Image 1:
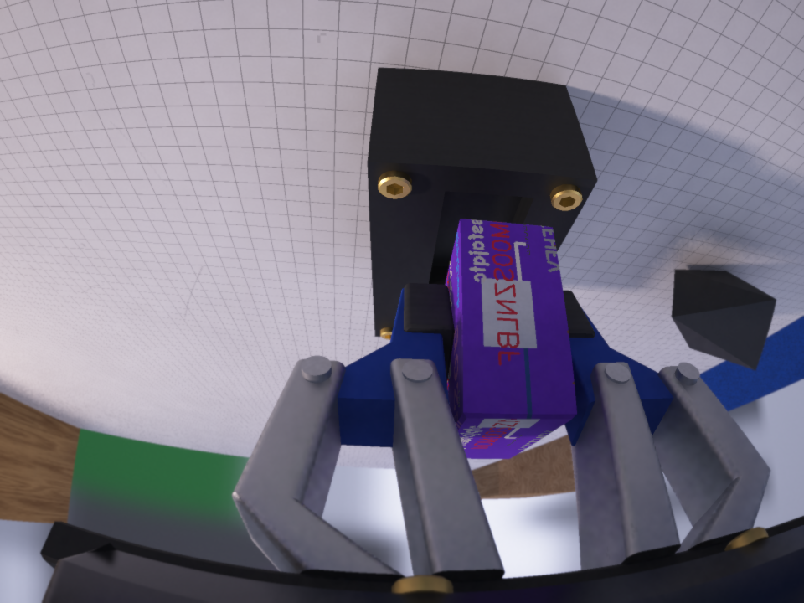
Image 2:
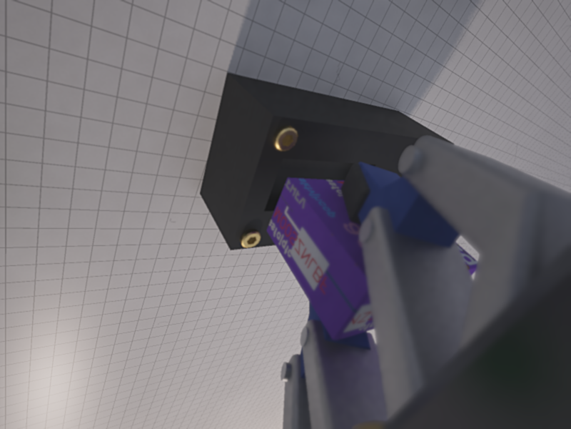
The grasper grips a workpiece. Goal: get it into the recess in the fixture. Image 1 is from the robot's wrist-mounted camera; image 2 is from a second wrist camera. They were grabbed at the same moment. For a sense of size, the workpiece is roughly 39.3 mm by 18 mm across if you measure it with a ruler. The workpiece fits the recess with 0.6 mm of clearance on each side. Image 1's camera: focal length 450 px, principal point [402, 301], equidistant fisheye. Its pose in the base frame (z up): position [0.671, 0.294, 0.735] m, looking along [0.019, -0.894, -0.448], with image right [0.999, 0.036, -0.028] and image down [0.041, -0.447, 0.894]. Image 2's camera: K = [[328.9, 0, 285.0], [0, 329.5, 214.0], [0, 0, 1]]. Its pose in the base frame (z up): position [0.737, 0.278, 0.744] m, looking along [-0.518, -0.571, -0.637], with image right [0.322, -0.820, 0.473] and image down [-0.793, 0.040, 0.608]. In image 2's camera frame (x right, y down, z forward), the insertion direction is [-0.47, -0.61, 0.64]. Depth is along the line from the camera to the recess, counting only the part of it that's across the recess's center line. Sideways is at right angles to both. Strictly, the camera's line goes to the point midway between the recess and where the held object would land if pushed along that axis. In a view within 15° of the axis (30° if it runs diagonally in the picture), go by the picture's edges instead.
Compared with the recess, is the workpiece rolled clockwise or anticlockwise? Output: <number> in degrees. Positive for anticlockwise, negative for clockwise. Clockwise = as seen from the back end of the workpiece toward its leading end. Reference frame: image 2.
0
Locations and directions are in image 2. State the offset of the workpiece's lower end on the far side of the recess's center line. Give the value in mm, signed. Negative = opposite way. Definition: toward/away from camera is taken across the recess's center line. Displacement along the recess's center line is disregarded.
-5.7
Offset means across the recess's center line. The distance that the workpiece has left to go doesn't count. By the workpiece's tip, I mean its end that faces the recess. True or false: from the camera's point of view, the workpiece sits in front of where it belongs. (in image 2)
True
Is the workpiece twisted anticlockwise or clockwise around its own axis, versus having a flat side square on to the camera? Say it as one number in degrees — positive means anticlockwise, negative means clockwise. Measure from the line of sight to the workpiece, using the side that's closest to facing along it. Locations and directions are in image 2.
+35
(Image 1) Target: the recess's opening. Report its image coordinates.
[474, 247]
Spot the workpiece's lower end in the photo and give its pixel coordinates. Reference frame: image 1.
[487, 275]
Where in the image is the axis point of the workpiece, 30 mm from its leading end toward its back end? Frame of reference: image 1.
[492, 407]
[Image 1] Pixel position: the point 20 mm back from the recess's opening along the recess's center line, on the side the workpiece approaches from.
[478, 321]
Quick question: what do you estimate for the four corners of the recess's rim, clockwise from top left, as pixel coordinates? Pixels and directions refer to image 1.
[445, 191], [534, 198], [494, 287], [428, 284]
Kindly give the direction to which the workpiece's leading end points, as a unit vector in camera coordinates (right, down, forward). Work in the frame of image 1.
[0.05, -0.87, 0.48]
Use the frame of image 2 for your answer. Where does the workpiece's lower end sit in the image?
[330, 204]
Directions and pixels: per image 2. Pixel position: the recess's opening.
[323, 186]
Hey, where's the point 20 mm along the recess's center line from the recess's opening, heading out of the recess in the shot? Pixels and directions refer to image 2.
[359, 223]
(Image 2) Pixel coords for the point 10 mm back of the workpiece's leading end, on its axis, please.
[348, 225]
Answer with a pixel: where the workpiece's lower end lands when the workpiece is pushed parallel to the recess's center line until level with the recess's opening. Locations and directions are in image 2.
[310, 183]
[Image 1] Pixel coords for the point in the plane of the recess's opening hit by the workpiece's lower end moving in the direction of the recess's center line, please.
[483, 233]
